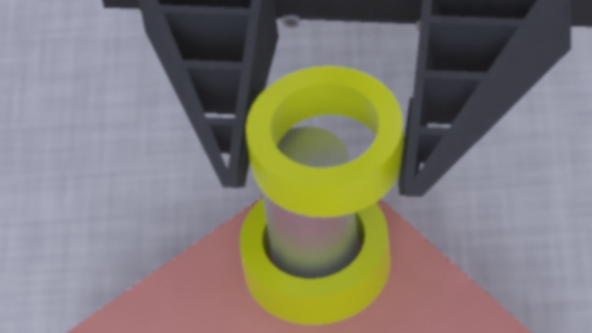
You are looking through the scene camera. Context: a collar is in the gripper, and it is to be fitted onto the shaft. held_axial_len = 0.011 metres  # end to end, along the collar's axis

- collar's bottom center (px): [327, 156]
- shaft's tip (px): [303, 161]
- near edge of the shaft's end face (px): [307, 196]
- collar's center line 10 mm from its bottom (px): [324, 129]
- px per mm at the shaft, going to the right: 4.3
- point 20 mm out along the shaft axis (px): [295, 106]
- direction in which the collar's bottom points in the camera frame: [0.05, 0.67, 0.74]
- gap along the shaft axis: 1.2 mm
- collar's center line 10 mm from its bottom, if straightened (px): [324, 129]
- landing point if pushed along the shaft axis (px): [328, 159]
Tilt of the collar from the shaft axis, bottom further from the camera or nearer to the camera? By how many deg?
further, 0.2°
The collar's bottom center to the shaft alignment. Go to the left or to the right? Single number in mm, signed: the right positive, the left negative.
-5.8
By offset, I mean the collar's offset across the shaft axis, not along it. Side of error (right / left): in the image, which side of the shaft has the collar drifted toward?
Right
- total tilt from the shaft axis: 0.8°
